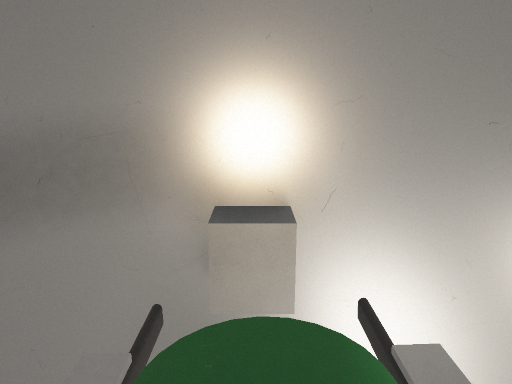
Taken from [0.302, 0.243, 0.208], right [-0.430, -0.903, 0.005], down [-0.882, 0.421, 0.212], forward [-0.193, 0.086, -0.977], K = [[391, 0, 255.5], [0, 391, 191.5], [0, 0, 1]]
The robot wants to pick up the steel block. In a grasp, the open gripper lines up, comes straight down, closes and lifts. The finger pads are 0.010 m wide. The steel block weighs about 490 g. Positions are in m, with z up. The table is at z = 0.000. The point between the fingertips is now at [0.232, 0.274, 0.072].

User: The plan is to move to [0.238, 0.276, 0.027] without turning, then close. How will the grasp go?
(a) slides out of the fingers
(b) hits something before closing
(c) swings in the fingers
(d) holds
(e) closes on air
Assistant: d

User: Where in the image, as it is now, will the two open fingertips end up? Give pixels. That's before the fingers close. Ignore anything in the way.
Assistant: [174, 259] and [325, 255]

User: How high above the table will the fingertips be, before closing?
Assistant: 0.027 m

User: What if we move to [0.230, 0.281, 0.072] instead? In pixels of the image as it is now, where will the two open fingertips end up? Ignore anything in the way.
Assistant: [150, 327] and [343, 321]

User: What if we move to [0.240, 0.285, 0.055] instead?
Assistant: [140, 288] and [316, 283]
